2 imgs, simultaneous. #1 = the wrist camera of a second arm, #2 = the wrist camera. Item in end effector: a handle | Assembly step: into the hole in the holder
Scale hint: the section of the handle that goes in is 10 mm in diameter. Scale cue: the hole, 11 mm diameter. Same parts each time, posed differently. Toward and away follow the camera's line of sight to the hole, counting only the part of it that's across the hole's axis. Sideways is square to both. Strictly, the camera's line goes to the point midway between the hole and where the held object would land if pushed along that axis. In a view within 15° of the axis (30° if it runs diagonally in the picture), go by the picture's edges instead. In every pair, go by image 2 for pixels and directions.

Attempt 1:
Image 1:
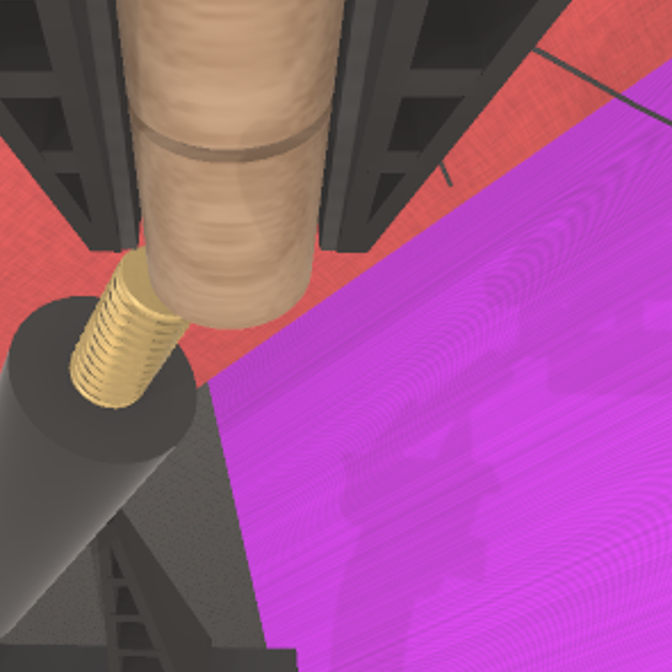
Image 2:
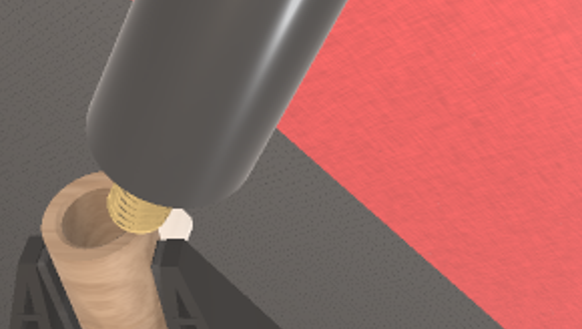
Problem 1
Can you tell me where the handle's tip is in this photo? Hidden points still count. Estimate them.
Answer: (138, 206)
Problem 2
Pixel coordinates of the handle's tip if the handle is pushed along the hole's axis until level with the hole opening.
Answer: (140, 214)

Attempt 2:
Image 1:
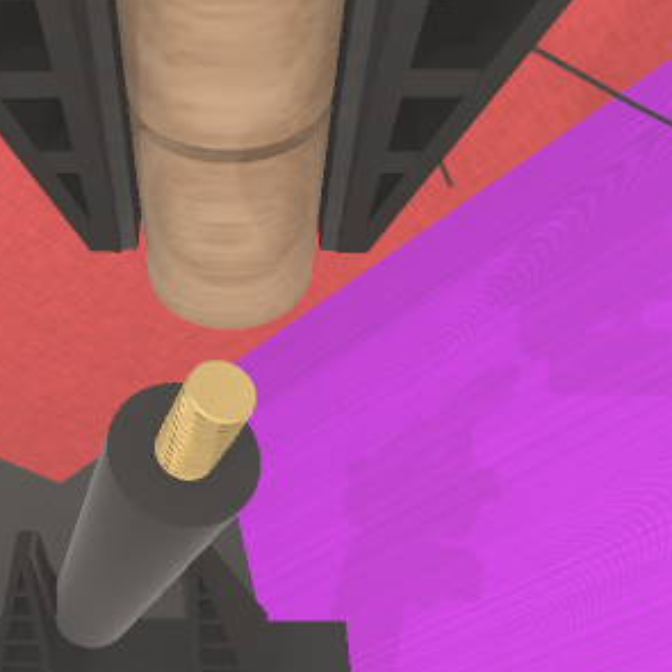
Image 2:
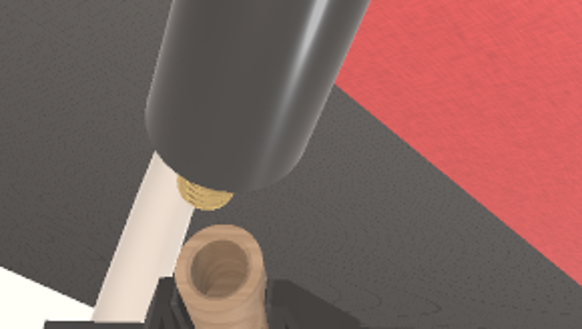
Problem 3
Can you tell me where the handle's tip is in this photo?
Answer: (206, 183)
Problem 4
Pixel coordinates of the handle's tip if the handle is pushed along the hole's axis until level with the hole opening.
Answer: (225, 250)

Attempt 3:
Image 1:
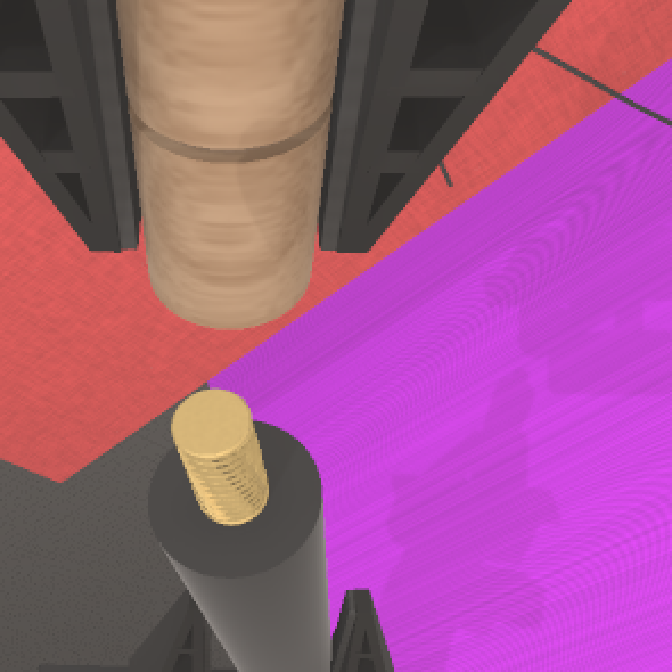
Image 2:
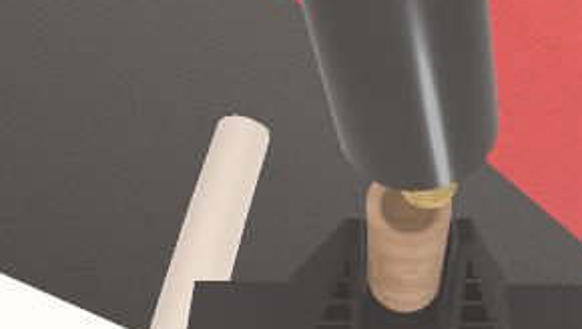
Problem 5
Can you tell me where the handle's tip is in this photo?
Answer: (428, 182)
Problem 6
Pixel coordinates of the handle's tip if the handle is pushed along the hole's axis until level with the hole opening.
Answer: (422, 234)

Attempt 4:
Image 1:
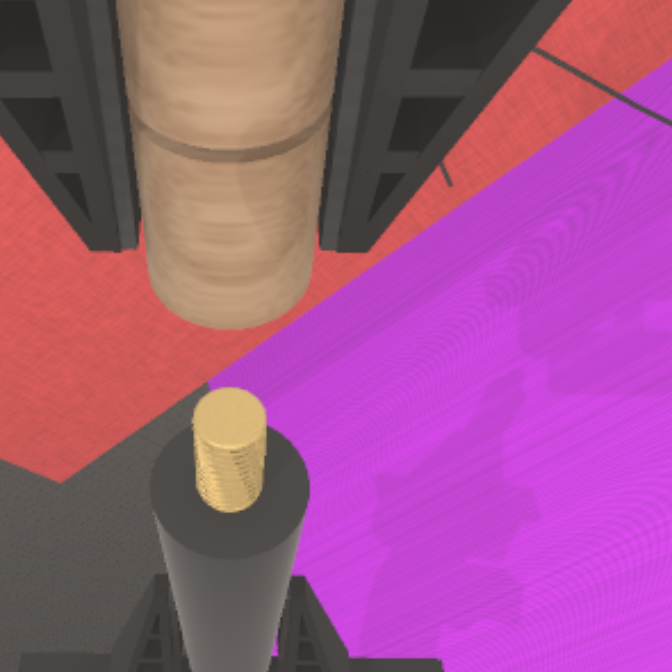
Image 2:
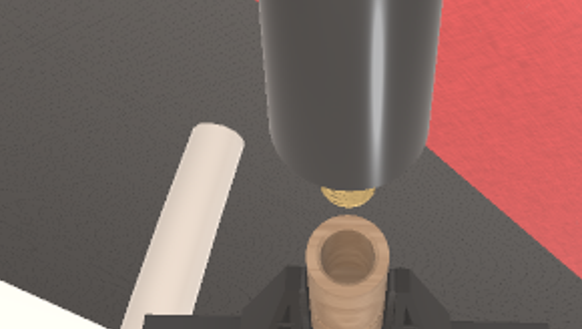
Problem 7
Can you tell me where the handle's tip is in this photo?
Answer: (348, 181)
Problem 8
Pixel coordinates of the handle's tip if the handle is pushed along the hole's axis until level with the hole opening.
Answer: (347, 254)

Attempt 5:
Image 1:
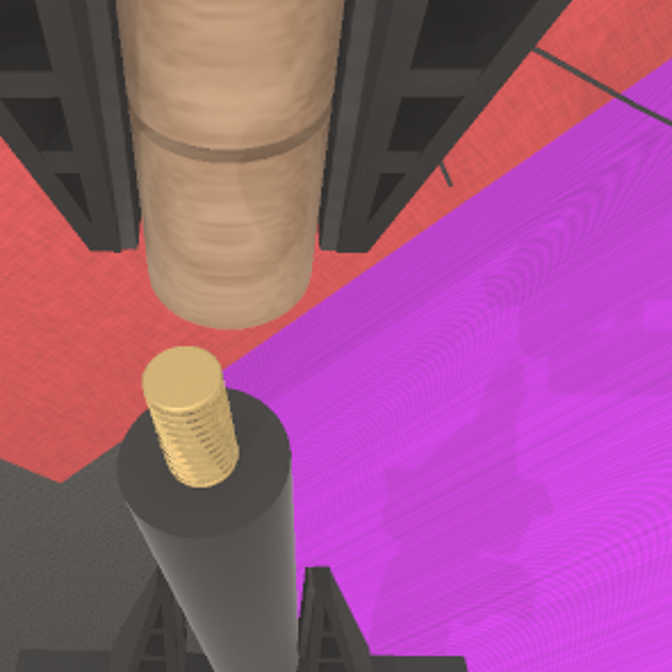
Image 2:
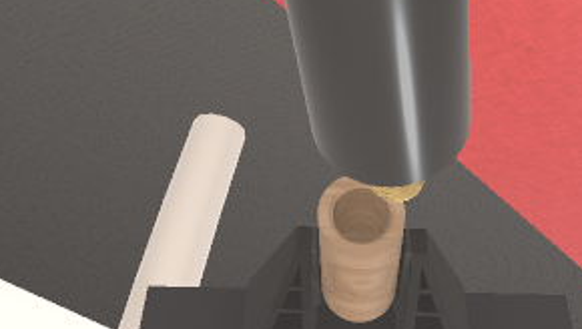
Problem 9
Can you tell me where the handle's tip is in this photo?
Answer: (396, 176)
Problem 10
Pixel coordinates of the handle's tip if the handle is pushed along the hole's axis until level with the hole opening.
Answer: (392, 222)
